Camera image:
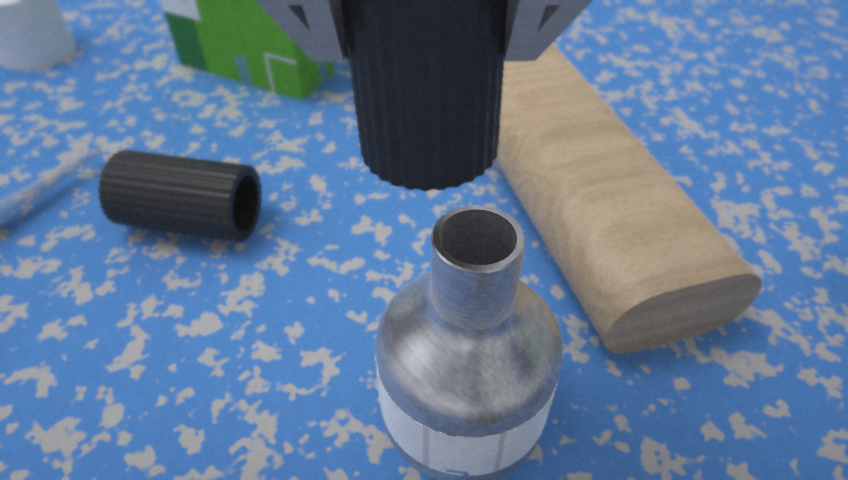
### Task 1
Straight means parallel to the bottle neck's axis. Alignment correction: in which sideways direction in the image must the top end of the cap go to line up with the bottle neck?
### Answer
Right
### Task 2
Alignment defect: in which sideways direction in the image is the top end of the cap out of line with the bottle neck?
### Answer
Left
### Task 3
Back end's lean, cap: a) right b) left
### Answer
b
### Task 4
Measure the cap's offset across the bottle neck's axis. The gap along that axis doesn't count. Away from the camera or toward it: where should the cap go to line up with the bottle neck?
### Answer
Toward it
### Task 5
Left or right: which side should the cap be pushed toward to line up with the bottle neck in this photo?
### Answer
right
